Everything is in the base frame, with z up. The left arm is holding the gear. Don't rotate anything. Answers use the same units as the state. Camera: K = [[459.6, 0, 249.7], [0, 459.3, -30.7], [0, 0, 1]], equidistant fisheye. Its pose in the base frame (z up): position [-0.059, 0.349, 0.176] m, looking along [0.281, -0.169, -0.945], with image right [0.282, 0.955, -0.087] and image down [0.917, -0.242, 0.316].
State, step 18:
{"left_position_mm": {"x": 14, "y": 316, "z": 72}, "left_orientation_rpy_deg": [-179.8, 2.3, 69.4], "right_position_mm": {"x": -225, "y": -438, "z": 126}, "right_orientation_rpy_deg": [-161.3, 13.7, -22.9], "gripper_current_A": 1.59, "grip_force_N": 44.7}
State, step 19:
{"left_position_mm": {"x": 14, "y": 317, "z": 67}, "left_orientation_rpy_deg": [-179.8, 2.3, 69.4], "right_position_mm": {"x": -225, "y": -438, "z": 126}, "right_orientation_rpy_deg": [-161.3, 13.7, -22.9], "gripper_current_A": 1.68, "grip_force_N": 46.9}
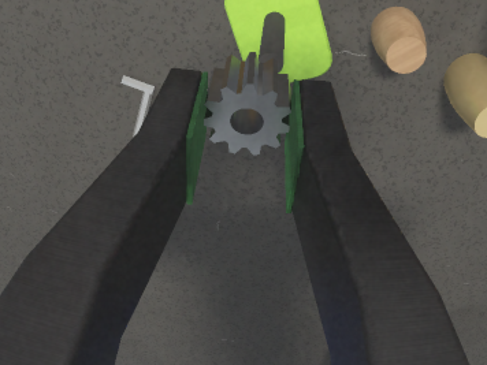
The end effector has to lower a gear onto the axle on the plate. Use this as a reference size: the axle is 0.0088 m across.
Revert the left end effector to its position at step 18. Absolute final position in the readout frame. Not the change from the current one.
{"x": 14, "y": 316, "z": 72}
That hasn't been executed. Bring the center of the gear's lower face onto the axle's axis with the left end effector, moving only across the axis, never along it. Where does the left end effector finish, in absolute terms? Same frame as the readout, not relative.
{"x": 17, "y": 322, "z": 67}
